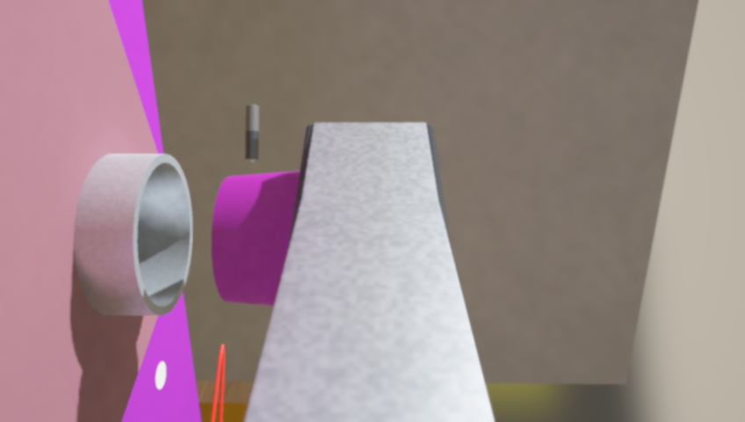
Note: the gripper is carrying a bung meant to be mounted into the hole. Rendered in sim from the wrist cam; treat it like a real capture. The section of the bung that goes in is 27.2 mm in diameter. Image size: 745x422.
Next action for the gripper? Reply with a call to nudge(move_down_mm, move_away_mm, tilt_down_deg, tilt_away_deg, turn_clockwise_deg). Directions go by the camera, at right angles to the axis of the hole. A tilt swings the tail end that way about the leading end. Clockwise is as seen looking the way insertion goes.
nudge(-0.9, -0.7, 0, 1, 0)
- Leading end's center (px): (230, 238)
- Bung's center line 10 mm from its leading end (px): (281, 238)
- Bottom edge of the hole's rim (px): (165, 306)
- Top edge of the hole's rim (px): (168, 163)
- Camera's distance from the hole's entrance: 12.2 cm
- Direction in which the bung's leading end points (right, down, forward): [-1.00, 0.00, 0.04]
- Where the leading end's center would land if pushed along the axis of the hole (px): (168, 238)
